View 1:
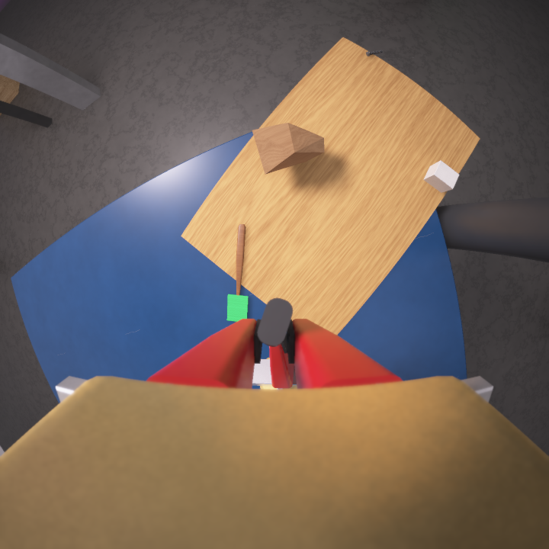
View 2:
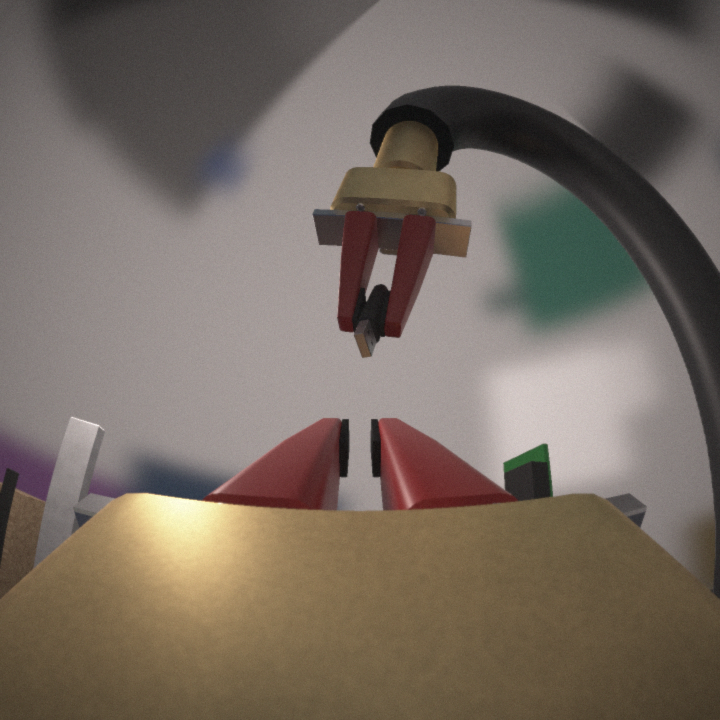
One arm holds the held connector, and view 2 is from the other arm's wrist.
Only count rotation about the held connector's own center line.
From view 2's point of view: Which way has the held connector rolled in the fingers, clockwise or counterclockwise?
counterclockwise
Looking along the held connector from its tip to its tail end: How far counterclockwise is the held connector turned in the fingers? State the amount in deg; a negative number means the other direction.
18
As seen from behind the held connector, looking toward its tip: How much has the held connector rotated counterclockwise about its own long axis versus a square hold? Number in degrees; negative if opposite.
-18
